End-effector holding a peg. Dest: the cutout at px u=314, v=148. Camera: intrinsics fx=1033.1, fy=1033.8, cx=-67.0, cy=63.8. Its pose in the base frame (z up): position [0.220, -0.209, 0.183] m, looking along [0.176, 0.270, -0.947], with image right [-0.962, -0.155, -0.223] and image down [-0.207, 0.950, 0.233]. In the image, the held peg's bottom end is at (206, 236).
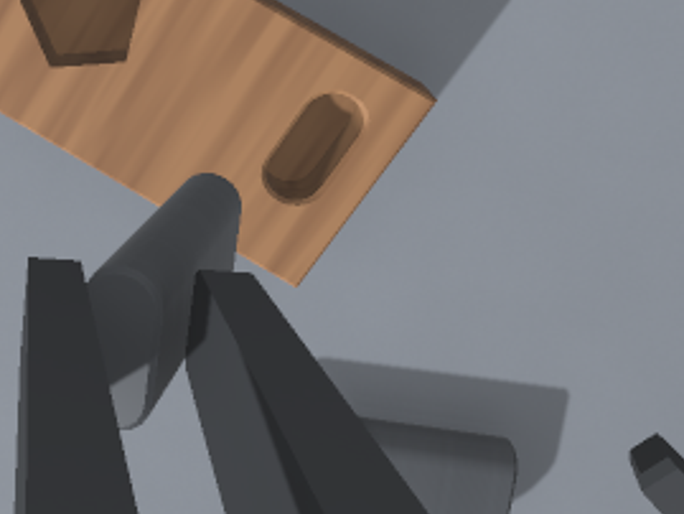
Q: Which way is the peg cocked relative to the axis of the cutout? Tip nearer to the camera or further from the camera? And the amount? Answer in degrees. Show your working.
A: Tip at (206, 236)
30 mm back along its center line: (145, 314)
If it were straight, that would be at (213, 336)
The difference has a component of 28.0 px nearer to the camera
At about 7.89 px/mm, that's 28.0 / 7.89 = 3.5 mm
Its back end leans asin(3.5 / 30) = 7° that way, so its tip points further from the camera
=> Further, 7°
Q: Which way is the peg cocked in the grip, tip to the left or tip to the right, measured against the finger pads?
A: Right
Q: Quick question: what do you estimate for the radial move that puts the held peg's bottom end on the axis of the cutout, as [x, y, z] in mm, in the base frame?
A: [-16.4, -8.6, 0.0]
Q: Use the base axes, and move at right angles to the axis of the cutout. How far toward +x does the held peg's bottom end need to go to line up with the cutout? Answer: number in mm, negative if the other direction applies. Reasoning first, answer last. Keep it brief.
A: Move to the right ≈ 18.5 mm, along [-0.91, -0.42, 0.00]
Move further from the camera ≈ -0.9 mm, along [-0.42, 0.91, 0.00]
x: 18.5 × -0.91 + -0.9 × -0.42 = -16.5 mm
=> -16.5
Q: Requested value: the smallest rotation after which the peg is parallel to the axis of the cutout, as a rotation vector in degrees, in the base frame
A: [0, -15, 0]
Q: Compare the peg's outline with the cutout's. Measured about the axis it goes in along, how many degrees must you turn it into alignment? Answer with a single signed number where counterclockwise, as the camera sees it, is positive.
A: -25 degrees
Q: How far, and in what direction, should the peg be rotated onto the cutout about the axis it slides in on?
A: 25 degrees clockwise
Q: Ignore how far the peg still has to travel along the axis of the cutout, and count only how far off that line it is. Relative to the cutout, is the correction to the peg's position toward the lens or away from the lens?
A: Toward the lens
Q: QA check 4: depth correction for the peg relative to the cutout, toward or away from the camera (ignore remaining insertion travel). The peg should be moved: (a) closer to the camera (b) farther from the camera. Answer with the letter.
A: a
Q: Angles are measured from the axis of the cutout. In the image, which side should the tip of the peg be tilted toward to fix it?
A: Left
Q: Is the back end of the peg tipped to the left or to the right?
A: left
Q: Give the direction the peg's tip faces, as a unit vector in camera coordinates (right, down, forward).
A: [0.47, -0.16, 0.87]
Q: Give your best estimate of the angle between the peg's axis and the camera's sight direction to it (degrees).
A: 23°
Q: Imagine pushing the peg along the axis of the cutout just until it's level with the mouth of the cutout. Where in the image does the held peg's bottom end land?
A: (201, 174)
